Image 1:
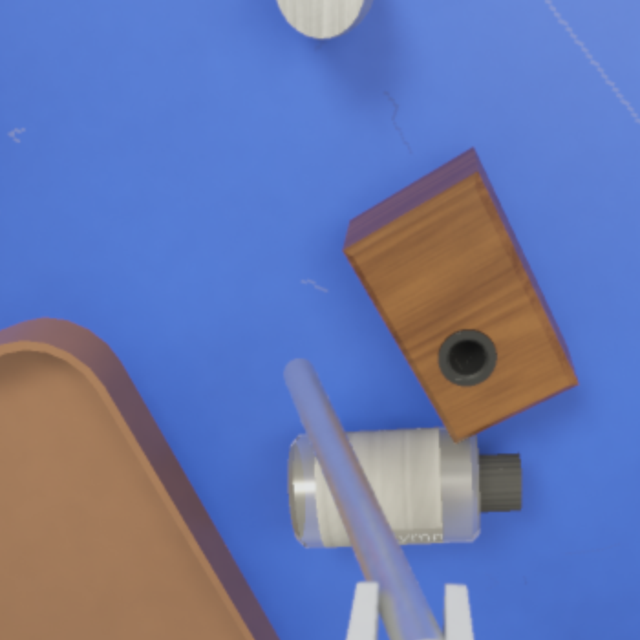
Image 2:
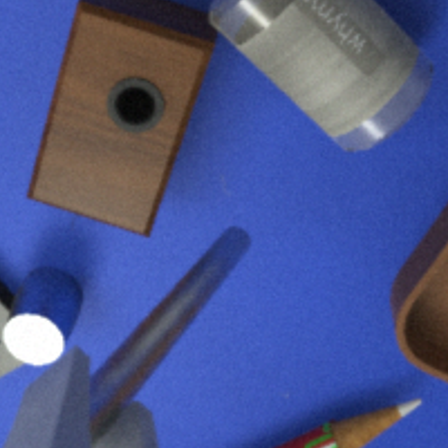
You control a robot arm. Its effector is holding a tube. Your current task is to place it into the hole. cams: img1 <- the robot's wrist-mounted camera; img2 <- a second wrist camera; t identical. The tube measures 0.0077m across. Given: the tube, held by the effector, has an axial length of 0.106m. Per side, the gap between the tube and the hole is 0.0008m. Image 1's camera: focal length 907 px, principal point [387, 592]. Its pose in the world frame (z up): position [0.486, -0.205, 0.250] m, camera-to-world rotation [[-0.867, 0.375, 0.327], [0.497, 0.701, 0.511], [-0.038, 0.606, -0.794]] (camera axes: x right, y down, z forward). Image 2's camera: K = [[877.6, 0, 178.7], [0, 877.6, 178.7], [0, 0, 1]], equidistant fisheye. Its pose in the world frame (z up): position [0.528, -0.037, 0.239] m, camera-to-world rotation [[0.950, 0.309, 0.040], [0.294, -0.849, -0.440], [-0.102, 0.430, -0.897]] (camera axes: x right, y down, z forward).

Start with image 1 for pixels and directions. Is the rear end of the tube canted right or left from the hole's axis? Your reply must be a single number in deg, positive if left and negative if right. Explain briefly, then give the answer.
Tip at [299, 373]
50 mm back along its center line: [344, 475]
If it were straight, that would be at [269, 481]
The difference has a component of 73.5 px right
At about 5.17 px/mm, that's 73.5 / 5.17 = 14.2 mm
Its rear end leans asin(14.2 / 50) = 16° that way, so its tip points left
So: -16
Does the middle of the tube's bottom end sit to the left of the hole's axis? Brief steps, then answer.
Tip at [299, 373], hole at [467, 359]
Gap along the axis ≈ 12.6 mm
Pushed straight in, it lands at [305, 352]
Its miss has a component of 162.0 px left
Scale that way ≈ 4.04 px/mm
Offset = 162.0 / 4.04 = 40.1 mm
So: Yes
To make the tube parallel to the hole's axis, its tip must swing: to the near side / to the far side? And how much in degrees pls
Near side, 2 degrees
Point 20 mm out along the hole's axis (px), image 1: [470, 394]
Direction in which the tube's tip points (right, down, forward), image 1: [-0.25, -0.58, 0.77]
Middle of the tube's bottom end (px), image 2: [235, 241]
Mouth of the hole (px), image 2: [135, 106]
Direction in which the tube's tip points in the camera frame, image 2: [0.30, -0.22, 0.93]
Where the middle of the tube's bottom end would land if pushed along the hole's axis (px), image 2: [238, 217]
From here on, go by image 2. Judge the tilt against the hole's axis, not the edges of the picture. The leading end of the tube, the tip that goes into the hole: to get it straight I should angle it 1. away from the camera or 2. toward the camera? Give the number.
2
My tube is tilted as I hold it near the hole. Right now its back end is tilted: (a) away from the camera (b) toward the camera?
b
